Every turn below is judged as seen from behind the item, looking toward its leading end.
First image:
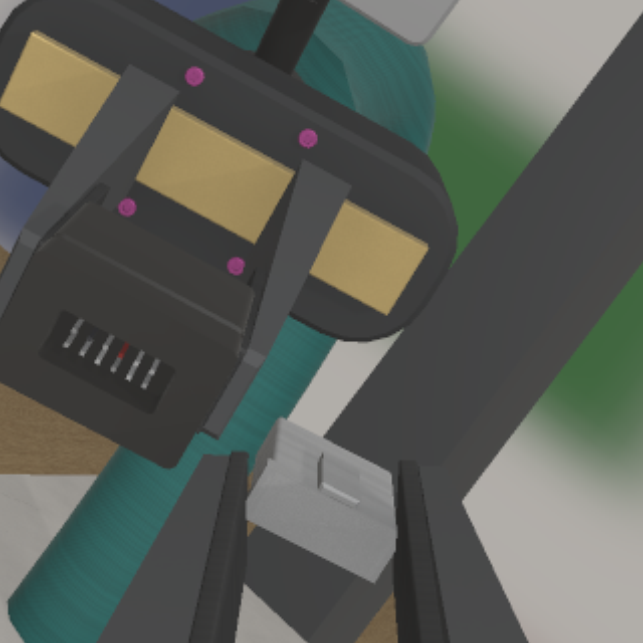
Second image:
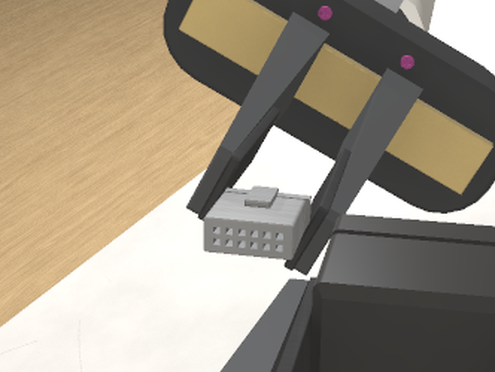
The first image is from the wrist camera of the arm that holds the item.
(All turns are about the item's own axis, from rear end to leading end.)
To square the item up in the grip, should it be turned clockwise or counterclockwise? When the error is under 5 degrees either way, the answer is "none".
counterclockwise
